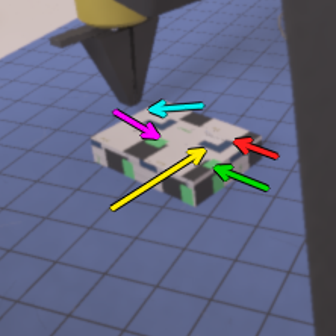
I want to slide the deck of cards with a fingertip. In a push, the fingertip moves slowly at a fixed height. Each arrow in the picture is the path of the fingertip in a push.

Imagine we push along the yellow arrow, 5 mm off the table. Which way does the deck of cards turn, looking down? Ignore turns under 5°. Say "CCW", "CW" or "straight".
CCW
